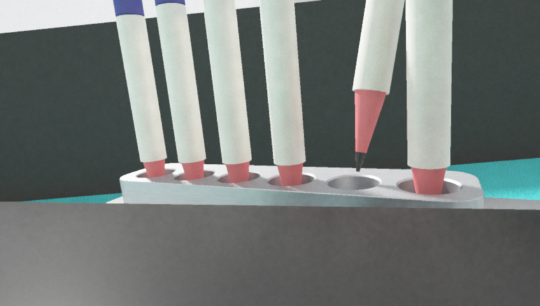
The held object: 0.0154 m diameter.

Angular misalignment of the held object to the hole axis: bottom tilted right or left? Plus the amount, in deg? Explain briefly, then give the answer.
Bottom at (357, 171)
50 mm back along its center line: (376, 57)
If it were straight, that would be at (353, 55)
The difference has a component of 23.8 px right
At about 2.47 px/mm, that's 23.8 / 2.47 = 9.6 mm
Its top leans asin(9.6 / 50) = 11° that way, so its bottom points left
So: 11° left
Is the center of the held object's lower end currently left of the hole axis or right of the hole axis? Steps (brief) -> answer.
Bottom at (357, 171), hole at (353, 181)
Gap along the axis ≈ 4.7 mm
Pushed straight in, it lands at (358, 181)
Its miss has a component of 5.0 px right
Scale that way ≈ 2.3 px/mm
Offset = 5.0 / 2.3 = 2.2 mm
So: Right
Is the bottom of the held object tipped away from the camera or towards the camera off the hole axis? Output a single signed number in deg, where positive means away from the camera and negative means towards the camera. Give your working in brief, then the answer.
If it were straight, the held object would be seen about 75° from end-on
It's seen about 84° from end-on
Its top leans 84 - 75 = 9° away from the camera, so its bottom points towards the camera
So: -9
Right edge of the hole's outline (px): (380, 181)
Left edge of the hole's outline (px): (327, 182)
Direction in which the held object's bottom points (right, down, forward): [-0.13, 0.99, 0.09]
